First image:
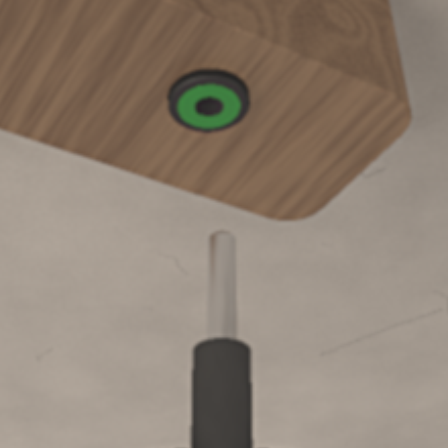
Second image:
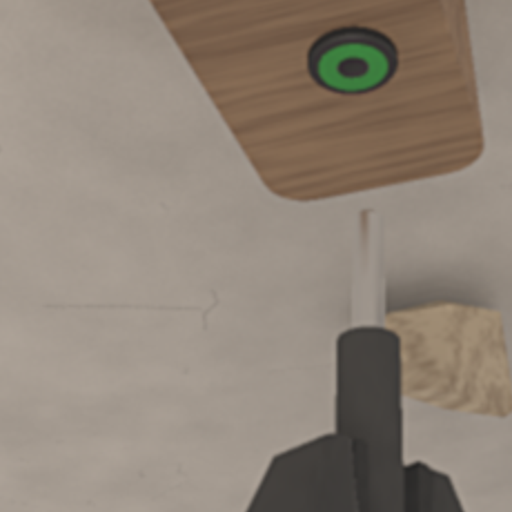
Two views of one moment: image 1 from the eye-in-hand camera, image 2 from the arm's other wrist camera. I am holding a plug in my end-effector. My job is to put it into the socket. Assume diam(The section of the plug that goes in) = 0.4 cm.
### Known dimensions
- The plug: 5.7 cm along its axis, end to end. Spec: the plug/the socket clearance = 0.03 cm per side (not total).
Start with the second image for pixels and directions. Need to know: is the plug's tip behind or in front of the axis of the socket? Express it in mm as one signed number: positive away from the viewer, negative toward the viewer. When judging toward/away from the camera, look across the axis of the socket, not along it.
1
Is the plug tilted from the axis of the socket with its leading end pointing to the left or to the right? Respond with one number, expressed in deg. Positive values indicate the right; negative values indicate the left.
3
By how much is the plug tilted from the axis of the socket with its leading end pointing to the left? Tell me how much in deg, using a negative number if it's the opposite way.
-3
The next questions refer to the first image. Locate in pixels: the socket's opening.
(209, 106)
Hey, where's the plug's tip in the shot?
(221, 236)
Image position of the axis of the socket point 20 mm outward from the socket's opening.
(213, 210)
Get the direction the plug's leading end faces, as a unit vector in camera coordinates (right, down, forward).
[0.00, -0.83, 0.56]
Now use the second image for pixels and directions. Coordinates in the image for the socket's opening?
(353, 67)
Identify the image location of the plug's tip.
(368, 215)
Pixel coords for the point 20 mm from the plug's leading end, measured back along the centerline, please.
(368, 356)
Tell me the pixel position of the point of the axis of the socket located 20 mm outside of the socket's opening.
(360, 184)
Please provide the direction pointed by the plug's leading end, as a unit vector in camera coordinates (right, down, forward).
[0.00, -0.83, 0.56]
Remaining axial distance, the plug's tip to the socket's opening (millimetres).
25 mm
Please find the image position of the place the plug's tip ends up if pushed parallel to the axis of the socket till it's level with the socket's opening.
(358, 70)
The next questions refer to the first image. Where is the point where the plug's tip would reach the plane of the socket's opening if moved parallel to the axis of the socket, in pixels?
(215, 105)
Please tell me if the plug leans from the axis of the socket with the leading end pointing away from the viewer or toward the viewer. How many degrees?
2 degrees toward
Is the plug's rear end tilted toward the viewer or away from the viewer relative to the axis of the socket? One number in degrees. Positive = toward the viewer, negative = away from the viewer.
-2
